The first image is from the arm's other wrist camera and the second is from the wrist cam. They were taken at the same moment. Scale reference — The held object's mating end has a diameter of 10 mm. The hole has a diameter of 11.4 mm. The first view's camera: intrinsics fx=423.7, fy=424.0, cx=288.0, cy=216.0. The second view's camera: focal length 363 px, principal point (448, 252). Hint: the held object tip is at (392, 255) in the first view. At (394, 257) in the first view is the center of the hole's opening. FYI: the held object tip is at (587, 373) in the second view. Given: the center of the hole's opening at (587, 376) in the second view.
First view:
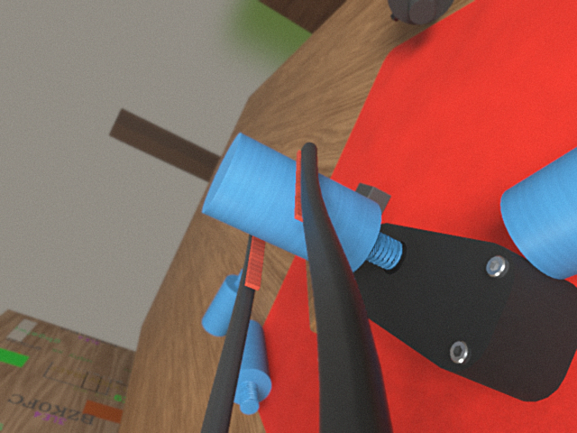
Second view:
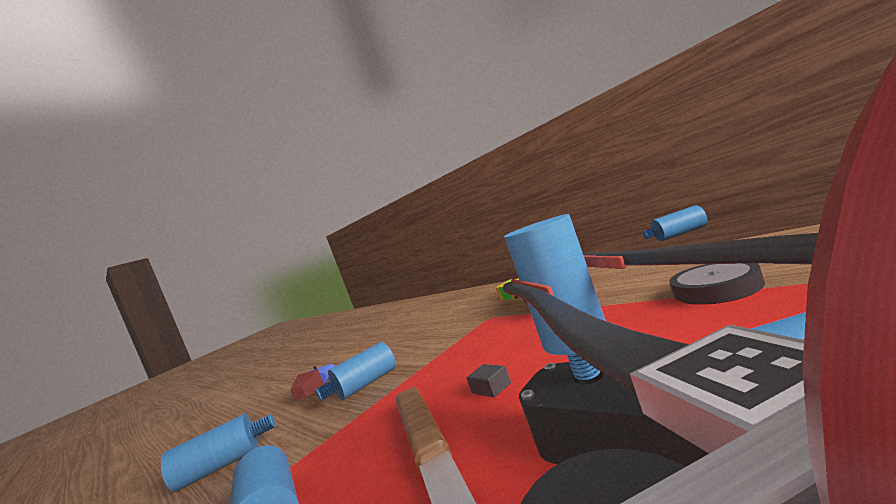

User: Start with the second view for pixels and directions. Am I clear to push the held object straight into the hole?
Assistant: Yes. It's lined up and straight, so slide it straight in.
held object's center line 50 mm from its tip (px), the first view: (251, 187)
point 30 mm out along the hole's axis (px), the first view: (313, 219)
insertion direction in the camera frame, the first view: [0.87, 0.41, 0.28]
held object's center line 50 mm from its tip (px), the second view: (544, 249)
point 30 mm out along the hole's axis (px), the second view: (562, 302)
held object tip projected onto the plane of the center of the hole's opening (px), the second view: (587, 375)
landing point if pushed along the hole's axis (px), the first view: (394, 256)

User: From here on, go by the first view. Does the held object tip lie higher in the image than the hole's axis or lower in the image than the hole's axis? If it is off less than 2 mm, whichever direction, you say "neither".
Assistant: neither
